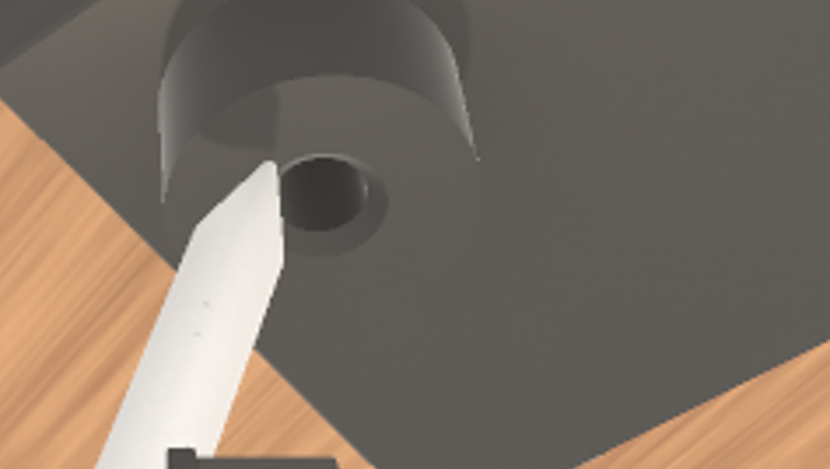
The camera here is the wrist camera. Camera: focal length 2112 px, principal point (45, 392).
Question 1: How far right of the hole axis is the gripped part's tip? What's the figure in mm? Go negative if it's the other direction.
-3
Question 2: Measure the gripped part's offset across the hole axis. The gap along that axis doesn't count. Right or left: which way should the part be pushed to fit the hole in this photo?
It should be pushed to the right.
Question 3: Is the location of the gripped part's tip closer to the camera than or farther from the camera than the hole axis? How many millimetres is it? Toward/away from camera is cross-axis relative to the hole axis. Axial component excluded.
closer, 5 mm
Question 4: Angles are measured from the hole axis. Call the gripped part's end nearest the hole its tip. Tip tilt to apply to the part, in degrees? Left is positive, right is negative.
+17°
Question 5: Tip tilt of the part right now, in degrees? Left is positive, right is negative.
-17°
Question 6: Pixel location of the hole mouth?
(321, 206)
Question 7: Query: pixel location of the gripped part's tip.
(270, 166)
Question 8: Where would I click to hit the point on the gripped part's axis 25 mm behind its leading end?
(163, 440)
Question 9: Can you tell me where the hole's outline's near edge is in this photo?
(317, 169)
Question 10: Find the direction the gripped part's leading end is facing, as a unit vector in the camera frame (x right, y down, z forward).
[0.30, -0.66, 0.69]
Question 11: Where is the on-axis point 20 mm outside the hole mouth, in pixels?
(351, 427)
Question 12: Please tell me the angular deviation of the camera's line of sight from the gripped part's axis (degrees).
38°
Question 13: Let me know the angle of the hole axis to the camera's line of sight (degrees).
39°
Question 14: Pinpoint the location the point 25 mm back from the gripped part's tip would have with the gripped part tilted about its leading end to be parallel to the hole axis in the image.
(301, 453)
